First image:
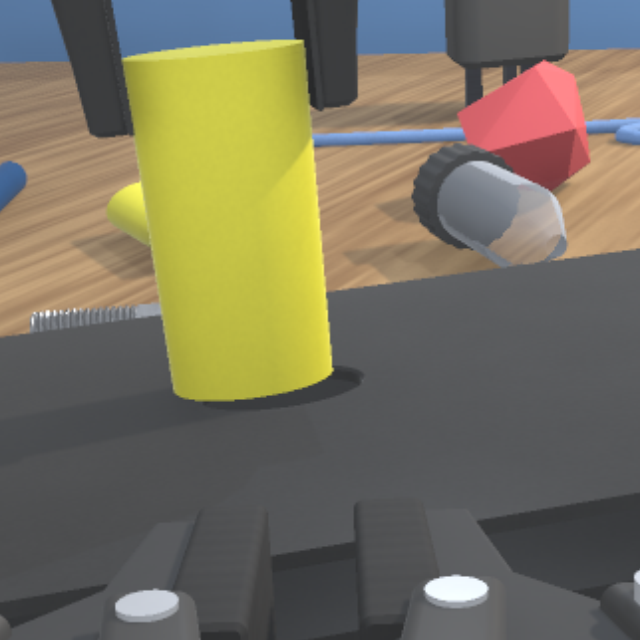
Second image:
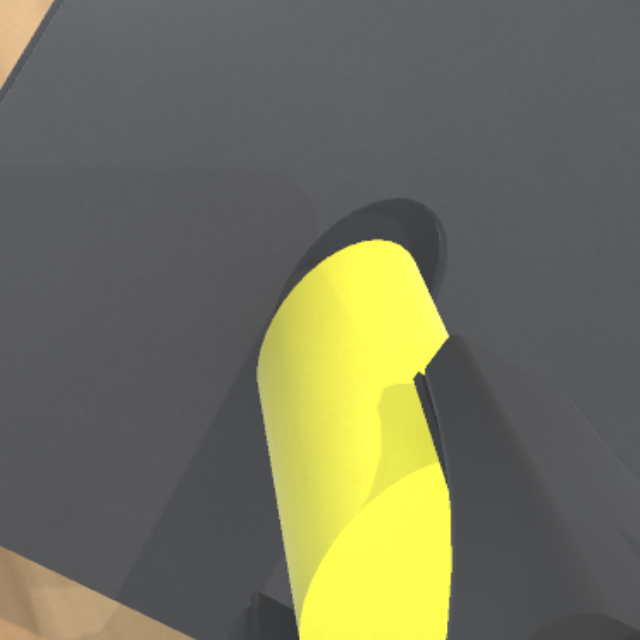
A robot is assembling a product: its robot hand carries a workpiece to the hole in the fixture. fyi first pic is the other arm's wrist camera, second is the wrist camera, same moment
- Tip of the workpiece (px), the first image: (253,379)
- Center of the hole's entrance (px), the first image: (281,386)
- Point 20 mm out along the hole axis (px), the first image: (266,250)
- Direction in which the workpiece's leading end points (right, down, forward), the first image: [0.08, 0.89, 0.45]
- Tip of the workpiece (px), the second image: (338,332)
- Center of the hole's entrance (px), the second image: (358,298)
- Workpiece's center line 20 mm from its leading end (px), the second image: (365,425)
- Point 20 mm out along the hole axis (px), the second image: (387,386)
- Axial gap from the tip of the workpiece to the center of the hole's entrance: 1.6 mm
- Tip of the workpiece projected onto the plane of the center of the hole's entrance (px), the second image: (336,326)
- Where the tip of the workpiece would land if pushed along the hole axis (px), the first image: (255,390)

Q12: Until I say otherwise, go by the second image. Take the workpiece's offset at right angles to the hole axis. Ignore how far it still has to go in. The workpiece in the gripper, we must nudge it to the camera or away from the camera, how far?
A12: To the camera, 2.3 mm.

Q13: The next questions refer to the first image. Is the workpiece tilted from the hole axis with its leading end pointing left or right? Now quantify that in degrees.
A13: 0°
